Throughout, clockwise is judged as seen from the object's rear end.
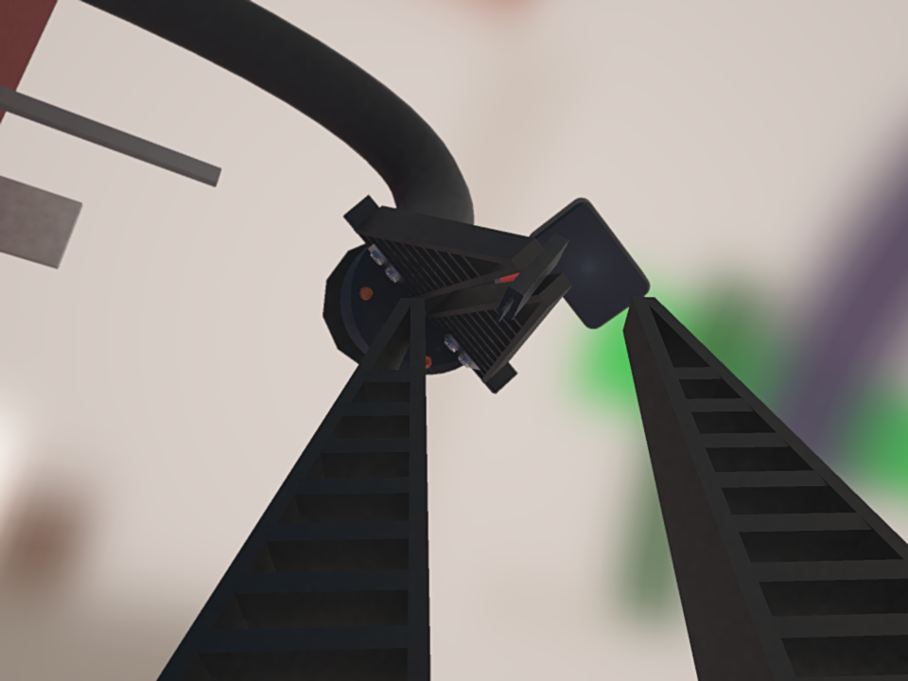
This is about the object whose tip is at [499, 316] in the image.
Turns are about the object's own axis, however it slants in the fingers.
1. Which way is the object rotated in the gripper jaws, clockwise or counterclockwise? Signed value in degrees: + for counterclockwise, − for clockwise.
-25.2
